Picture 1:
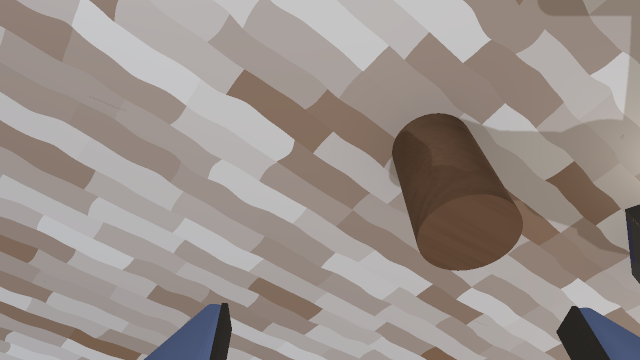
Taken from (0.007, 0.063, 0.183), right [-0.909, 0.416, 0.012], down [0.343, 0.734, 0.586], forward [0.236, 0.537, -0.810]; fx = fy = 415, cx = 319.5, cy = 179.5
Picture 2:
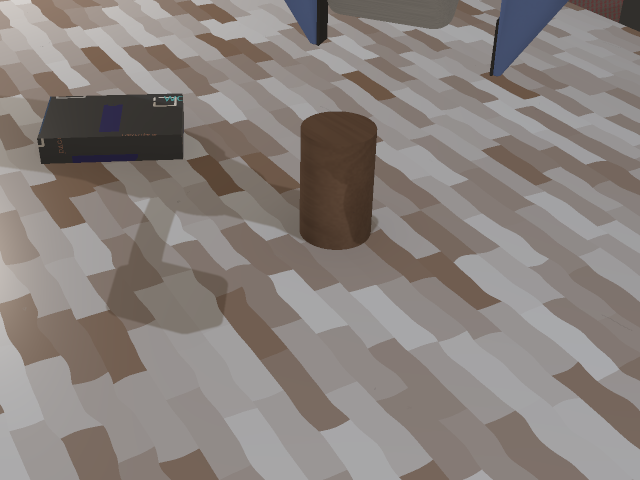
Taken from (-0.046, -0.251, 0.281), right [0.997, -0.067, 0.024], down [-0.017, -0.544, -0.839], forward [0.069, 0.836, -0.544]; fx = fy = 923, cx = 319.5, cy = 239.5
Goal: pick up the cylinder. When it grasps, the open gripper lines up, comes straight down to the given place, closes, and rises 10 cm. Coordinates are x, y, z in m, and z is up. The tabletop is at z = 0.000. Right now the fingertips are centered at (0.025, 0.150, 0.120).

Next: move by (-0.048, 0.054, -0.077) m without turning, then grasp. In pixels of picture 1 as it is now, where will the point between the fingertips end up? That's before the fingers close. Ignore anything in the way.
(512, 205)

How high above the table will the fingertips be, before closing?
0.043 m

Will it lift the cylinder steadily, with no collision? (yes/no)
no

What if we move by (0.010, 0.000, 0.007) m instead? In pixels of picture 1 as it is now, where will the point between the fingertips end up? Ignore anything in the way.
(362, 354)

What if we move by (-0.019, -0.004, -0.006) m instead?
(465, 264)

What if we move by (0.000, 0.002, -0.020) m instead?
(389, 262)

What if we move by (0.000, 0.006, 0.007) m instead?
(411, 357)

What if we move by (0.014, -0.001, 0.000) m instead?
(344, 330)

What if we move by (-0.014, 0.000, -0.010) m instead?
(443, 269)

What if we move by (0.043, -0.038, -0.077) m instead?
(220, 114)
